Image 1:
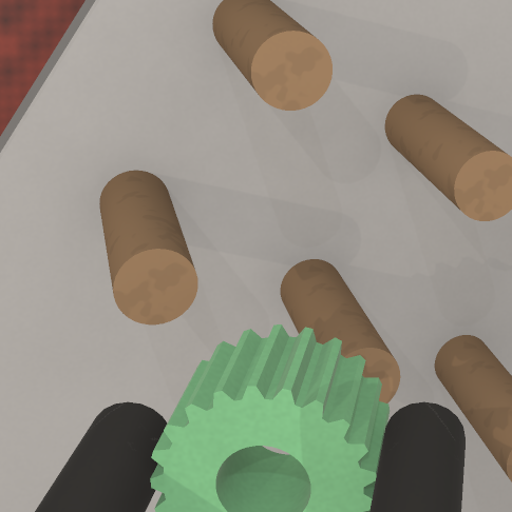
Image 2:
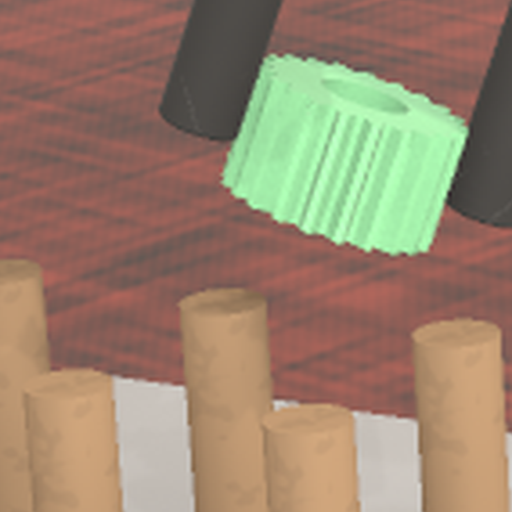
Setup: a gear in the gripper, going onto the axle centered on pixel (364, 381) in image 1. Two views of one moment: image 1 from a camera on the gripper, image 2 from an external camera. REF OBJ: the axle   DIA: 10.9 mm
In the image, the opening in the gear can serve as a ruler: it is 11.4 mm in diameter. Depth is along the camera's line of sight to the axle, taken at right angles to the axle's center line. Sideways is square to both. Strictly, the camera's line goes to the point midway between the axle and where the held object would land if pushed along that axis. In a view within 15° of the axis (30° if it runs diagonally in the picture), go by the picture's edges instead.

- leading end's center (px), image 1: (287, 417)
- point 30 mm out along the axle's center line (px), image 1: (427, 491)
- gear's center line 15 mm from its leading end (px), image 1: (264, 484)
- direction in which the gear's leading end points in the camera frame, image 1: [0.00, -0.30, 0.96]
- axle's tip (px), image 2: (222, 302)
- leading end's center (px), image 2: (326, 211)
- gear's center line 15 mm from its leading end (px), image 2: (363, 100)
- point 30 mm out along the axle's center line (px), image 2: (205, 71)
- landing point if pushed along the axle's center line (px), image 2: (332, 302)
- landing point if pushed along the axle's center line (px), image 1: (271, 377)

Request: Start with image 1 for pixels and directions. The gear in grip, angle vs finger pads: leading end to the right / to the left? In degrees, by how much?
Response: 0 deg

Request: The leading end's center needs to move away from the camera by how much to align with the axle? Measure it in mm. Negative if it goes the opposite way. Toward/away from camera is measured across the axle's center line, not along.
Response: 8.0

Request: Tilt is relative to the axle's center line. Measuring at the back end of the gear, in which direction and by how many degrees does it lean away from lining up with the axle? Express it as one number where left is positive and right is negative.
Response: +21°

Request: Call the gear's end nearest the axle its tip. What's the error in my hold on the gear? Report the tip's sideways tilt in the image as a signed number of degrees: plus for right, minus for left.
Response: 21°

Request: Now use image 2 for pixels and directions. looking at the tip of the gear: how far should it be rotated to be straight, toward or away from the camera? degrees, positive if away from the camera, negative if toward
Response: +2°

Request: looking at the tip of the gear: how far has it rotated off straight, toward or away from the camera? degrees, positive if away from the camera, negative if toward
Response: -2°

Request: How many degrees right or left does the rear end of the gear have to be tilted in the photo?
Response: 22° left.

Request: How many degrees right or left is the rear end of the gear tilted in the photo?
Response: 22° right.
